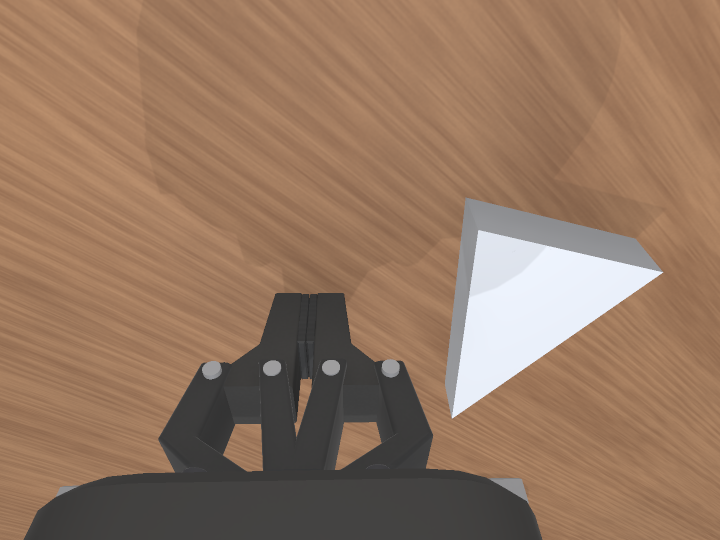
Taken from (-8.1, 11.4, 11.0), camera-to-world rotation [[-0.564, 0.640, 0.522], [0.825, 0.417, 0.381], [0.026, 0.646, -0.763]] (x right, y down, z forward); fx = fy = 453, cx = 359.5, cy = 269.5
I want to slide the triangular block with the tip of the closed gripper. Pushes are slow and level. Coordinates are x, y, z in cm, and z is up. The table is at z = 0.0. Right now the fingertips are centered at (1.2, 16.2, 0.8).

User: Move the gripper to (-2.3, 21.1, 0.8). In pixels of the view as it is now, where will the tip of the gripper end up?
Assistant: (500, 304)

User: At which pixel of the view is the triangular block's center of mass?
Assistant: (516, 303)

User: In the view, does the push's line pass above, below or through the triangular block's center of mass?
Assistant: Through it

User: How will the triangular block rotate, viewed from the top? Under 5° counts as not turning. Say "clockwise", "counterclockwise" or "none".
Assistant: none
